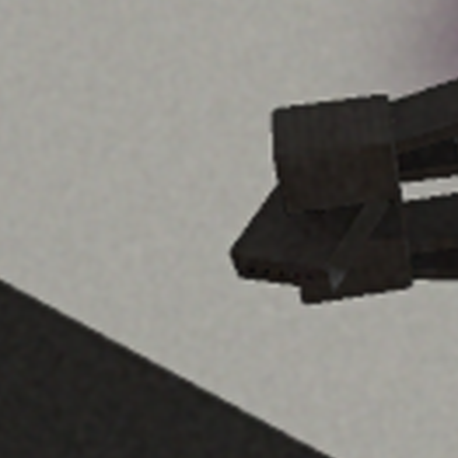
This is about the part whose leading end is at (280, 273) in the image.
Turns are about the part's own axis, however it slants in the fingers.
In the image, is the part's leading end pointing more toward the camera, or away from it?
toward

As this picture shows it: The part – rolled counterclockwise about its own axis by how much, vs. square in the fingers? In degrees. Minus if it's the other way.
8

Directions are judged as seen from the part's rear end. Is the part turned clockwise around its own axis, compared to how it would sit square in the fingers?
yes
